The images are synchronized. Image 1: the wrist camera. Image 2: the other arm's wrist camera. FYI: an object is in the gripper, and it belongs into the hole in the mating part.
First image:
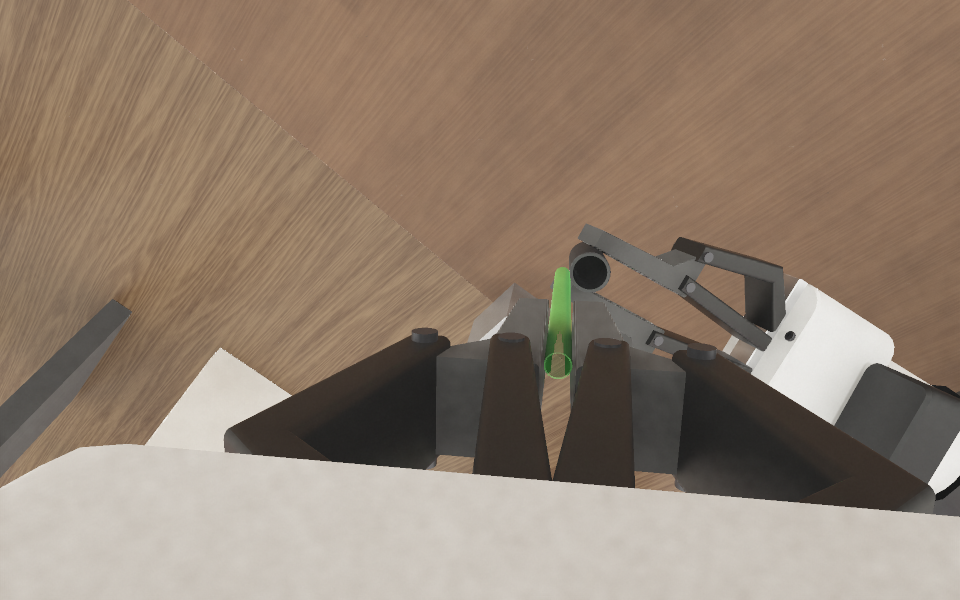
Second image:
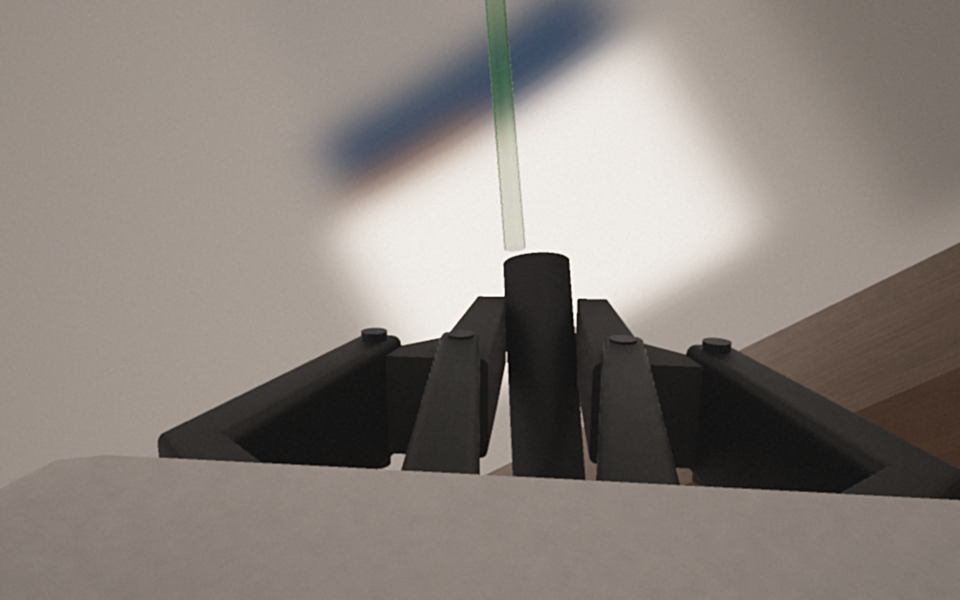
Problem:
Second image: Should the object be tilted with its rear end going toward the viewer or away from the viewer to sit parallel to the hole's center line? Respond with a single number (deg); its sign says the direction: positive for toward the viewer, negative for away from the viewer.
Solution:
-1
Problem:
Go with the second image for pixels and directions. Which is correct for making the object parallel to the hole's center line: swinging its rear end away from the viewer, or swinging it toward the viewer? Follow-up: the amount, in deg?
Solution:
1° away
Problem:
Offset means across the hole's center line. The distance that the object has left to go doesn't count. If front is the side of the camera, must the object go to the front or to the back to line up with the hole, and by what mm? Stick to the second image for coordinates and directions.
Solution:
To the front, 9.6 mm.
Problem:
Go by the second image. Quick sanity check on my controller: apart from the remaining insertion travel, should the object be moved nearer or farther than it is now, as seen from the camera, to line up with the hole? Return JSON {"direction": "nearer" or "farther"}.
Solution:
{"direction": "nearer"}
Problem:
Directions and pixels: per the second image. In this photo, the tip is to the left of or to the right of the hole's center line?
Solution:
Left
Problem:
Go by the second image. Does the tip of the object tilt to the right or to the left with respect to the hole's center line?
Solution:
Right
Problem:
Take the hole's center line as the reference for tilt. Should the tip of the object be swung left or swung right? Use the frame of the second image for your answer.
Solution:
It should be swung left.
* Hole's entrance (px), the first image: (590, 272)
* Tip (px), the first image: (562, 274)
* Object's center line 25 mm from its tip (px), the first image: (562, 285)
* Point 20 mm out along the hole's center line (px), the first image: (591, 279)
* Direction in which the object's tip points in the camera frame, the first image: [0.14, -0.20, 0.97]
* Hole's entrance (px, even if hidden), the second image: (536, 260)
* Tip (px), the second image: (515, 248)
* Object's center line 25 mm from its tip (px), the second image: (507, 160)
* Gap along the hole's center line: 6.3 mm
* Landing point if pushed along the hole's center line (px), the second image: (516, 271)
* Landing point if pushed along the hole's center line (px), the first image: (562, 272)
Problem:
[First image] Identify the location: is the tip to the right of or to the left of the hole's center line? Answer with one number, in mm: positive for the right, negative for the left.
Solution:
-10.9
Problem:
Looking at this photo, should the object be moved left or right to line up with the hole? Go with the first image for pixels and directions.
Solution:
It should be moved right.
